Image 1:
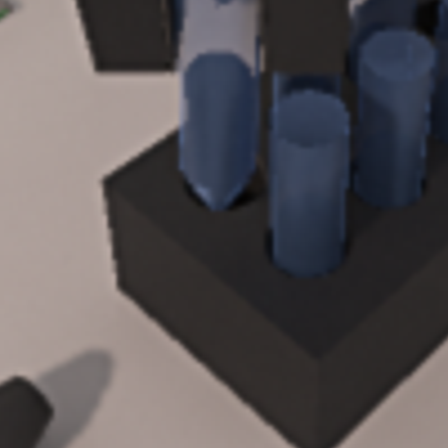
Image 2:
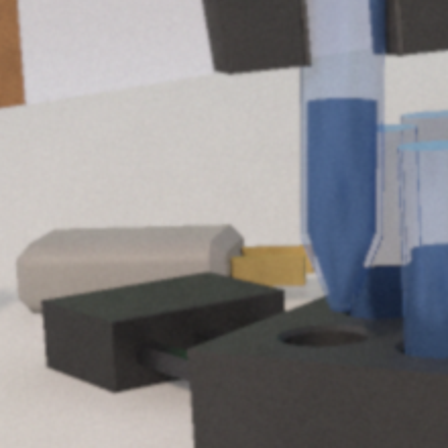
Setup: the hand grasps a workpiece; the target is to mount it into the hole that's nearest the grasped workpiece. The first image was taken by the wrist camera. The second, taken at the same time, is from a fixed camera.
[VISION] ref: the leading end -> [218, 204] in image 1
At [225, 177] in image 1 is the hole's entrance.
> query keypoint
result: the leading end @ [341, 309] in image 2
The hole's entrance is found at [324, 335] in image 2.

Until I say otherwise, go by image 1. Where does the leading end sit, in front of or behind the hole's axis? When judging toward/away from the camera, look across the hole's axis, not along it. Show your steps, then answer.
Image 1: leading end at [218, 204], hole at [225, 177]
Image 2: leading end at [341, 309], hole at [324, 335]
Let g be the gap along the axis, d the offset away from image 1's camera, and s the offset to the right in image 1
s ≈ -1.2 mm
In image 1 it looks -3.6 mm out along the axis: 0.66 g + 0.75 d = -3.6
In image 2 it looks 3.1 mm out along the axis: 0.97 g + 0.21 d + 0.08 s = 3.1
Solving: g = 5.4 mm, d = -9.5 mm
Final answer: In front

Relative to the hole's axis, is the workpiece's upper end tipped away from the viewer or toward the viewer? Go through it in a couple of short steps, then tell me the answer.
If it were straight, the workpiece would be seen about 40° from end-on
It's seen about 39° from end-on
Its upper end leans 40 - 39 = 1° toward the viewer, so its leading end points away from the viewer
Final answer: Toward

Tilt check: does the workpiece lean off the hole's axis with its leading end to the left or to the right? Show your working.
Leading end at [218, 204]
30 mm back along its center line: [218, 46]
If it were straight, that would be at [209, 41]
The difference has a component of 9.3 px to the right
At about 8.35 px/mm, that's 9.3 / 8.35 = 1.1 mm
Its upper end leans asin(1.1 / 30) = 2° that way, so its leading end points to the left
Final answer: Left

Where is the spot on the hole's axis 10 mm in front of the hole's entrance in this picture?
[223, 129]

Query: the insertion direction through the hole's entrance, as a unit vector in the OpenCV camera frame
[-0.03, 0.76, 0.65]

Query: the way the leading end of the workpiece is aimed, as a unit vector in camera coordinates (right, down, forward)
[-0.07, 0.74, 0.67]

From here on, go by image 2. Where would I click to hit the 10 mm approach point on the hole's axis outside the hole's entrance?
[321, 258]

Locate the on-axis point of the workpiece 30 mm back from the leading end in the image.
[341, 60]

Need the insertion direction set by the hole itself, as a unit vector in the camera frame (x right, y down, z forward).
[0.07, 0.98, 0.19]

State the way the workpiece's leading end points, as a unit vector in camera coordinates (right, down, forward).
[0.02, 0.98, 0.21]

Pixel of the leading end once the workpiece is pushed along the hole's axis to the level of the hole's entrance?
[343, 351]

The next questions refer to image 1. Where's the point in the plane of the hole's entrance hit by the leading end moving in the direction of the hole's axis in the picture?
[220, 229]
